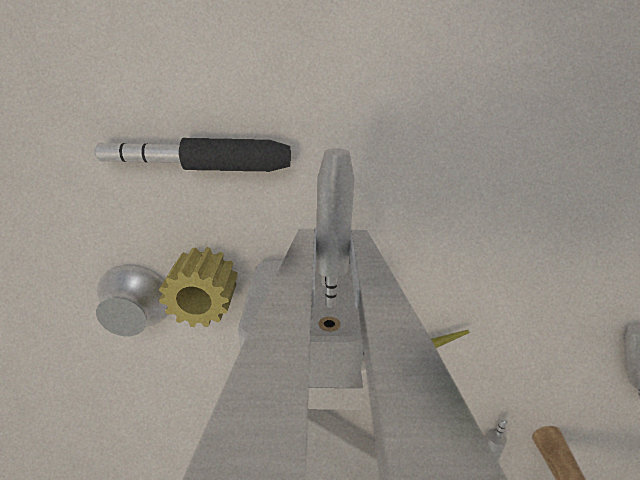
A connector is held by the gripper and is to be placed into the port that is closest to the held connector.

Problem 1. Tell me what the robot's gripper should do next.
It's lined up and straight, so slide it straight in.

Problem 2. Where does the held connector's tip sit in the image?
[330, 305]

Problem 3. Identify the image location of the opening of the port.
[329, 323]

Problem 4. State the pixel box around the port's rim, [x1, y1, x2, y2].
[323, 320, 335, 327]

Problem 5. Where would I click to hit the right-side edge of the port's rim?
[335, 324]

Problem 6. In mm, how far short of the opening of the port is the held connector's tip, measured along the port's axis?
8 mm

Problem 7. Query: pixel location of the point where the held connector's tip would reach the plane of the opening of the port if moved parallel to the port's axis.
[329, 324]

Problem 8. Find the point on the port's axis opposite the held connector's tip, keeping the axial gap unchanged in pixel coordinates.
[330, 305]
